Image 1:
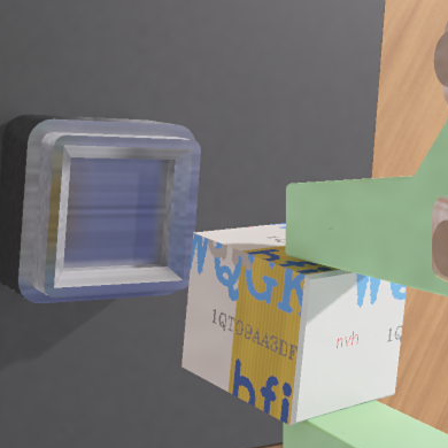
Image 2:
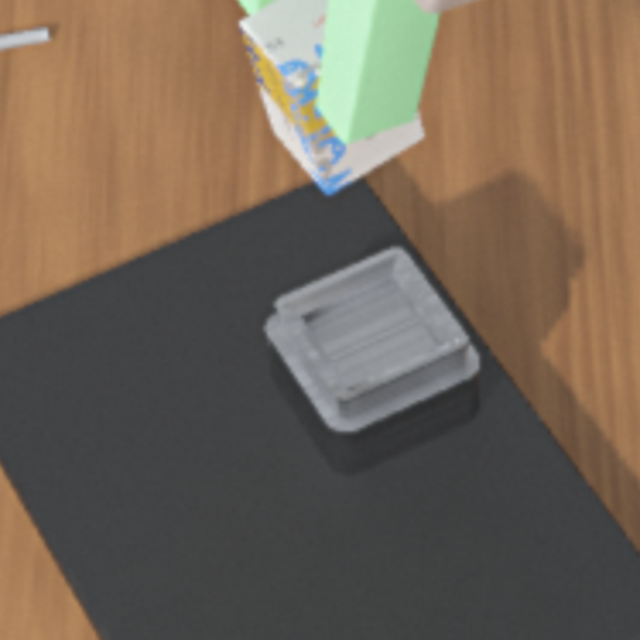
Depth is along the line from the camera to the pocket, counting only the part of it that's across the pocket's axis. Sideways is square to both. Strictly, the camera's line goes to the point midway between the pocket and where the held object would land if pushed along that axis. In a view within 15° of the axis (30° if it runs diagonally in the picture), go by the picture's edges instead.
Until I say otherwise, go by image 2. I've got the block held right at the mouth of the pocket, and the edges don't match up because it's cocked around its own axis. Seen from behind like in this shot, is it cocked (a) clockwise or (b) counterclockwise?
b
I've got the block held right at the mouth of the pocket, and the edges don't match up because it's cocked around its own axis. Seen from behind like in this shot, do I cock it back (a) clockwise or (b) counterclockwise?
a
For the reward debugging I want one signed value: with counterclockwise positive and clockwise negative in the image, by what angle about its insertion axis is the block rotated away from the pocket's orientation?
2°
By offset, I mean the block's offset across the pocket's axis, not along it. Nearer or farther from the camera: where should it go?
nearer
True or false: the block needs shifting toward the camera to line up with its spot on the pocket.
True
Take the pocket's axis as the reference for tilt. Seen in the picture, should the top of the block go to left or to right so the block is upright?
right
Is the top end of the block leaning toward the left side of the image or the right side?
Left side
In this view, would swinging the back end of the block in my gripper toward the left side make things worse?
Yes
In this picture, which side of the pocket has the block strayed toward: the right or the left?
It has strayed toward the left.
